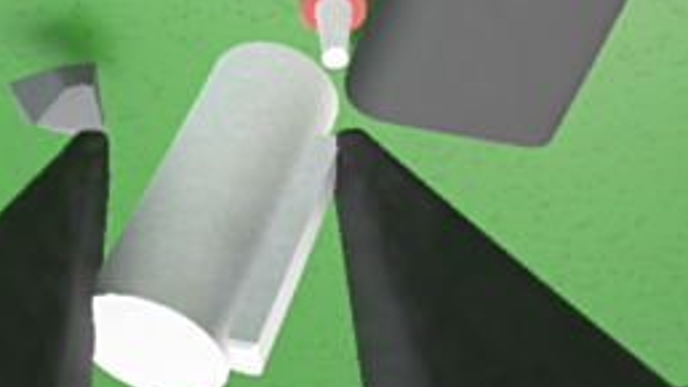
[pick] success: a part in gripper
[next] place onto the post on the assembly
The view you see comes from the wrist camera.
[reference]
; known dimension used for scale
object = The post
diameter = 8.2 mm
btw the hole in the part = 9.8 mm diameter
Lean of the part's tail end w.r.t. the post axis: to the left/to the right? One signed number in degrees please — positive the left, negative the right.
16

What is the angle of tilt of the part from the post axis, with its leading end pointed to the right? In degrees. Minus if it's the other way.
16

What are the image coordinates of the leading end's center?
x=275, y=91

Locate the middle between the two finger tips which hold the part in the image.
x=221, y=159

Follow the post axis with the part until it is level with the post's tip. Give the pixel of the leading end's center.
x=276, y=59

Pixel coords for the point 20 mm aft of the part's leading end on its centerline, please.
x=209, y=228

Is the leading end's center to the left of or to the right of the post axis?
left

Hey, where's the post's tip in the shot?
x=334, y=58
